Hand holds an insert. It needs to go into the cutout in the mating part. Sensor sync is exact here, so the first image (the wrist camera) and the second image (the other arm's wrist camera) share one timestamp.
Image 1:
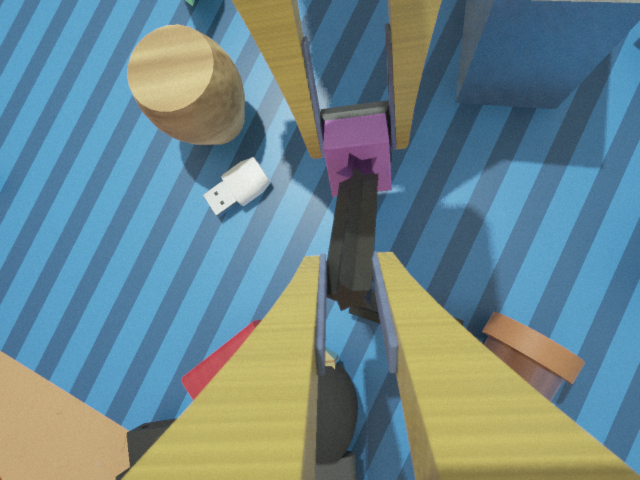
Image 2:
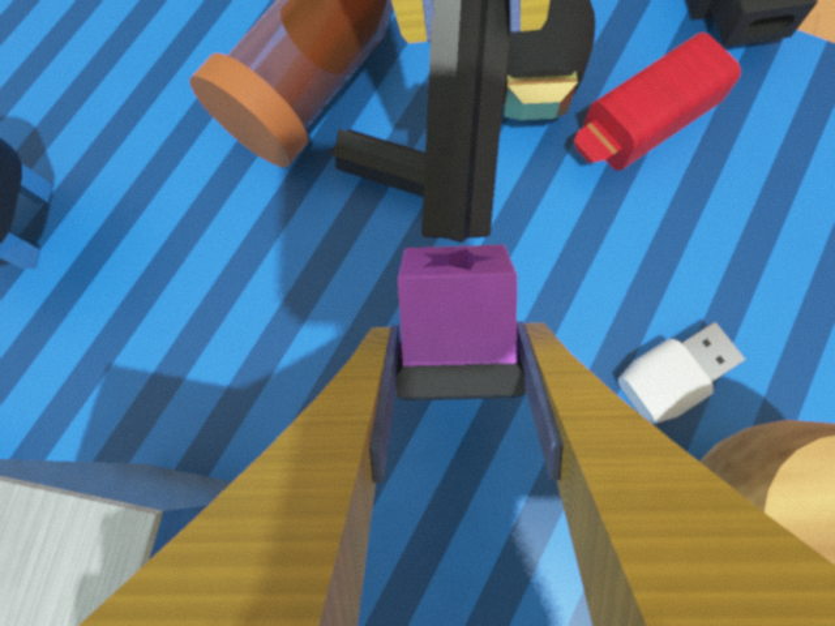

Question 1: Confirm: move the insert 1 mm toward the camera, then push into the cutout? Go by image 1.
No. Swing the insert's back end 5° right, pivoting on its tip. Roll it 6° counterclockwise, as seen from its back end. Then make that move, and slide it straight in.

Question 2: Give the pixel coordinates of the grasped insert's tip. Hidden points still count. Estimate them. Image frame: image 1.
(360, 182)

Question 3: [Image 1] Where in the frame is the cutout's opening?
(358, 170)

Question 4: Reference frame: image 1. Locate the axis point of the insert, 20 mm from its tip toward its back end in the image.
(356, 226)

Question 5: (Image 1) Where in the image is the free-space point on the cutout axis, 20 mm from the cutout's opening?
(360, 212)

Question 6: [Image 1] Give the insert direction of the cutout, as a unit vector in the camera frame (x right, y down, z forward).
[0.04, -0.71, 0.70]

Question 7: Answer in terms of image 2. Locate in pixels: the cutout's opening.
(455, 259)

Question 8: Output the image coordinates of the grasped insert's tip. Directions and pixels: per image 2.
(453, 234)

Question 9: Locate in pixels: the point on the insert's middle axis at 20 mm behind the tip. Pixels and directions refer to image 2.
(461, 119)

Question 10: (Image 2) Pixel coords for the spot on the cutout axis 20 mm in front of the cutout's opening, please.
(453, 145)

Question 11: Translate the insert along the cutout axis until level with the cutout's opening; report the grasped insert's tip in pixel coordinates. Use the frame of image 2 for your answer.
(453, 256)

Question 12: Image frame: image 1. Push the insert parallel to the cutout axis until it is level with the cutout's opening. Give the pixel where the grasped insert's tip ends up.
(360, 174)
